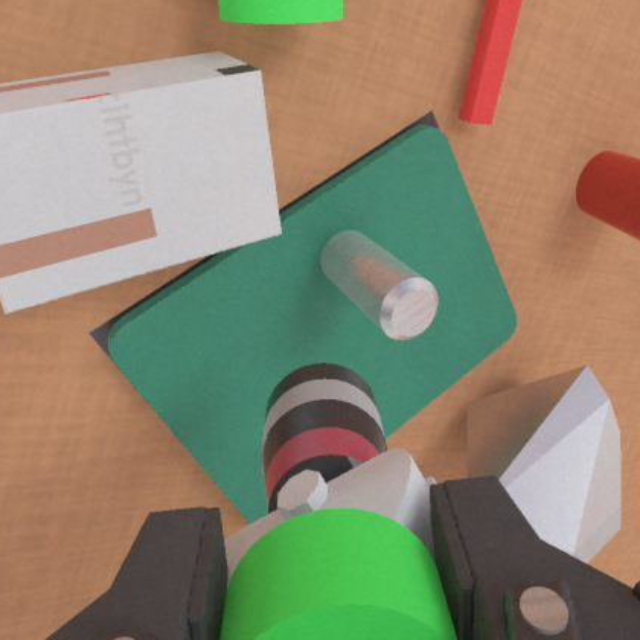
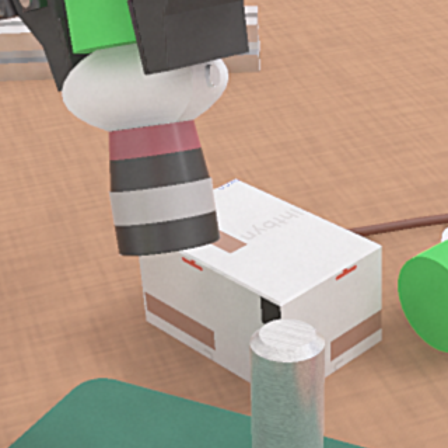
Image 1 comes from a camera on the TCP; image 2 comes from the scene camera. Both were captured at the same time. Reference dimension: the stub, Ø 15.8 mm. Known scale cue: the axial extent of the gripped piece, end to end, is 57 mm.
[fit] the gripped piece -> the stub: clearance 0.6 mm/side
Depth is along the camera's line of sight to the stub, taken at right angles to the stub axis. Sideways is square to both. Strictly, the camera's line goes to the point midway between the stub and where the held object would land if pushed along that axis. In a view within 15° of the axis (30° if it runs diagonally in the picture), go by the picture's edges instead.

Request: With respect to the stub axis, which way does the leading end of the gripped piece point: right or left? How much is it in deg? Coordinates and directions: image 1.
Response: 13° right
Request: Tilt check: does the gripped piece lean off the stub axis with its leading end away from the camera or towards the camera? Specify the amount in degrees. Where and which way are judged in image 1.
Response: 17° away
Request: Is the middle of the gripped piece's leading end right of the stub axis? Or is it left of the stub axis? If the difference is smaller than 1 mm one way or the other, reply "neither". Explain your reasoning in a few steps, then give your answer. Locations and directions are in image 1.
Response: Leading end at [321, 414], stub at [414, 312]
Gap along the axis ≈ 12.1 mm
Pushed straight on, it lands at [299, 381]
Its miss has a component of 130.5 px left
Scale that way ≈ 4.56 px/mm
Offset = 130.5 / 4.56 = 28.6 mm
Answer: left
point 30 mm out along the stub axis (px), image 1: [498, 383]
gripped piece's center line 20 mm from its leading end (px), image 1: [326, 481]
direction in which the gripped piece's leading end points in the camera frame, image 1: [-0.09, -0.17, 0.98]
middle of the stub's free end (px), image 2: [287, 333]
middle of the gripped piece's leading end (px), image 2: [169, 246]
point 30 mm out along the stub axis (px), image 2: [286, 202]
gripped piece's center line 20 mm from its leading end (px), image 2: [155, 154]
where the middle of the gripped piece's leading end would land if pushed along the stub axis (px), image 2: [172, 295]
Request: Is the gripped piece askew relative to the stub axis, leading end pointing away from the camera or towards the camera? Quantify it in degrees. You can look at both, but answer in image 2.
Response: 20° towards
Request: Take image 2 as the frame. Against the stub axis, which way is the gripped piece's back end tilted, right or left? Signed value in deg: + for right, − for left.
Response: -7
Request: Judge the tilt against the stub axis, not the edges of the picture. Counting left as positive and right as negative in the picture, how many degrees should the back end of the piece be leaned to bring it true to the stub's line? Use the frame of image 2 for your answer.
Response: -7°
